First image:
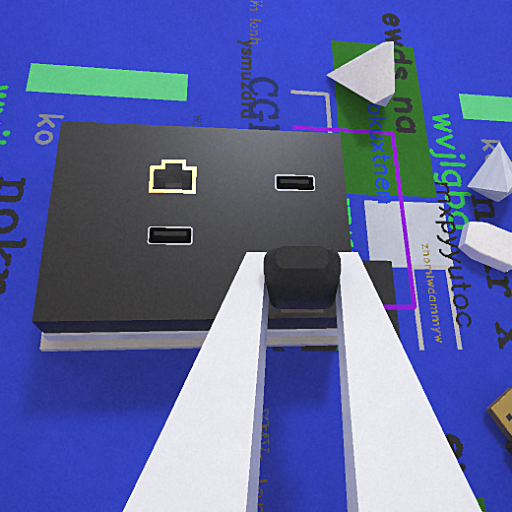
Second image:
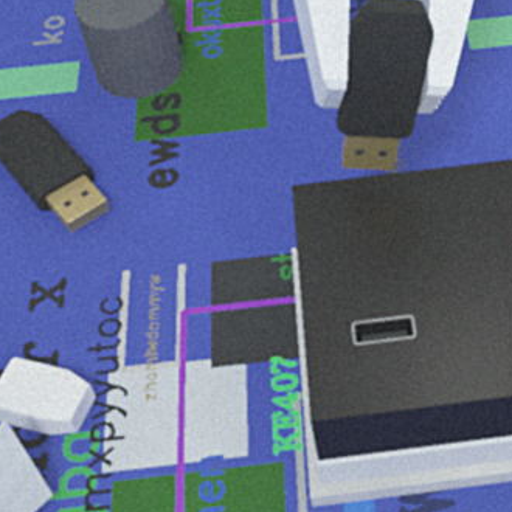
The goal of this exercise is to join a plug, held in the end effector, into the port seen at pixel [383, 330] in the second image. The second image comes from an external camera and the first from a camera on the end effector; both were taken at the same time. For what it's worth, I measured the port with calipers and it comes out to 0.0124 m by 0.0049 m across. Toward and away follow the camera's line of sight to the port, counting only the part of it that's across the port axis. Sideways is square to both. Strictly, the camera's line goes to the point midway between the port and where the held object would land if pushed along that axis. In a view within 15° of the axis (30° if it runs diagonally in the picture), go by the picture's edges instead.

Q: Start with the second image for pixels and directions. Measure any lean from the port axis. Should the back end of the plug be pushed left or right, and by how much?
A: Left, 11°
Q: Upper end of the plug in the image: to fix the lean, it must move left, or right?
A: left
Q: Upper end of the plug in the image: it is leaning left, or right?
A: right
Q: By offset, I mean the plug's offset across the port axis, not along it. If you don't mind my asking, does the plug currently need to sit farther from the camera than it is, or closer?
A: closer
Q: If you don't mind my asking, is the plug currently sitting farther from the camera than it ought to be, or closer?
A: farther
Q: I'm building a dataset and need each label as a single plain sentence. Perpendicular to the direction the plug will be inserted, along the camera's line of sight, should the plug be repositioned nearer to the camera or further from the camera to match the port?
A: It should be repositioned nearer to the camera.
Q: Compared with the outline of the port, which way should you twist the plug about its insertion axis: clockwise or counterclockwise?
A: Twist it counterclockwise.
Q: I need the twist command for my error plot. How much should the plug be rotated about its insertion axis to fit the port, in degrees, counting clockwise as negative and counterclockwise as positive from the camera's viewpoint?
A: 3°
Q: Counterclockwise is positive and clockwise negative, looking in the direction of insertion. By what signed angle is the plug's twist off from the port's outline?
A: -3°
